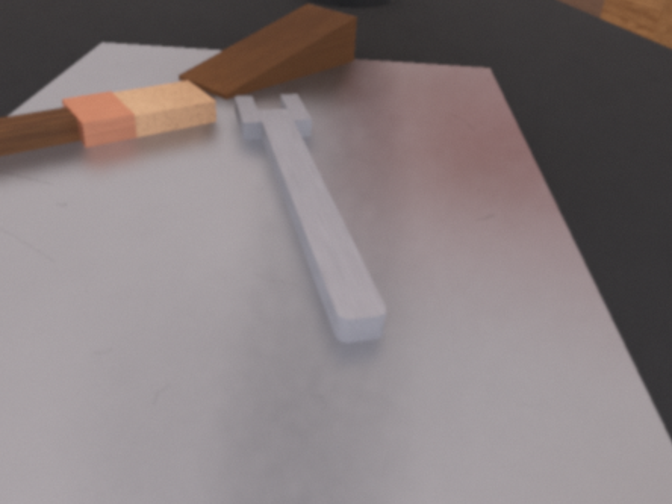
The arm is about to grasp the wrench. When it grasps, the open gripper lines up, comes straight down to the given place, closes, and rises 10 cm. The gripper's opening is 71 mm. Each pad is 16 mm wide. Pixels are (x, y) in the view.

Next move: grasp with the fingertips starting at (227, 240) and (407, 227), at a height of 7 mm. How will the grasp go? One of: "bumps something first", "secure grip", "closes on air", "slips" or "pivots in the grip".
secure grip
